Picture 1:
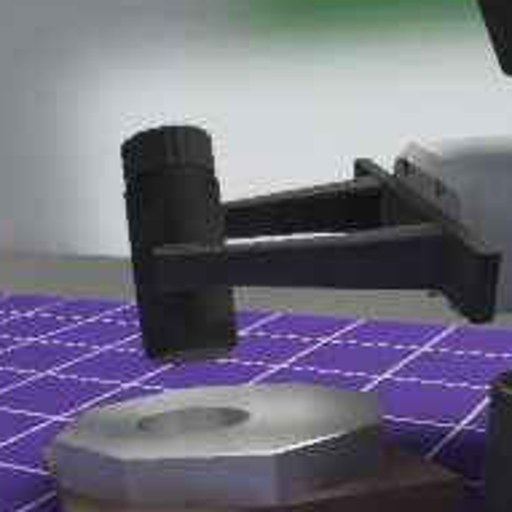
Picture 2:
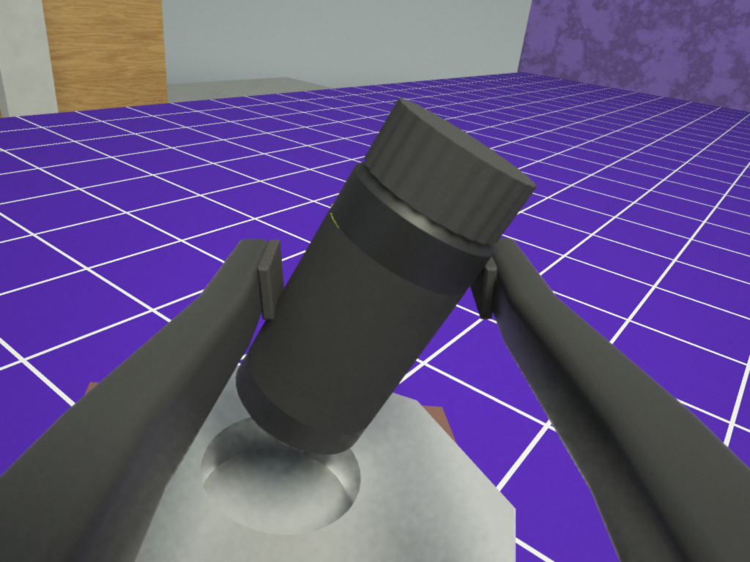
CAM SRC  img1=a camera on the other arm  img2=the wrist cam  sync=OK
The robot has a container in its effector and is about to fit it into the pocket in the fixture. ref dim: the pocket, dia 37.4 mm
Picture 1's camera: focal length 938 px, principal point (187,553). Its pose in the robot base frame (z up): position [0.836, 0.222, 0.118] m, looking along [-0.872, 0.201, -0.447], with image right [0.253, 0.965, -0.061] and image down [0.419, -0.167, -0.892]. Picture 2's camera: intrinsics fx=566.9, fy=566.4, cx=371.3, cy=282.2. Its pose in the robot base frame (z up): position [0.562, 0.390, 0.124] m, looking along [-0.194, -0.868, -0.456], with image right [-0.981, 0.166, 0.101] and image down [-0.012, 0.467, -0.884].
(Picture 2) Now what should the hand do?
Tilt the container's back end 18° left, pivoting on its leading end. Then guide it straight in.
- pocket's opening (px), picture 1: (192,419)
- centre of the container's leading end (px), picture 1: (192,356)
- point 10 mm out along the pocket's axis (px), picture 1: (190,388)
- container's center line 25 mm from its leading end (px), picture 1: (182,276)
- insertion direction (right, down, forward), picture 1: [0.09, 0.93, 0.34]
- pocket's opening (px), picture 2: (283,467)
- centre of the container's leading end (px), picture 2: (296,405)
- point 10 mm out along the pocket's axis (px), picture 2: (289,435)
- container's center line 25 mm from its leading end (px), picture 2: (352,319)
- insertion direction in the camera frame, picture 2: [-0.21, 0.88, 0.43]
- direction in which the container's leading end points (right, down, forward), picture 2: [-0.50, 0.78, 0.37]
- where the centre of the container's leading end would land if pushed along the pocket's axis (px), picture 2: (283,472)
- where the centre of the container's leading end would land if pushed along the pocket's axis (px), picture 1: (197,419)
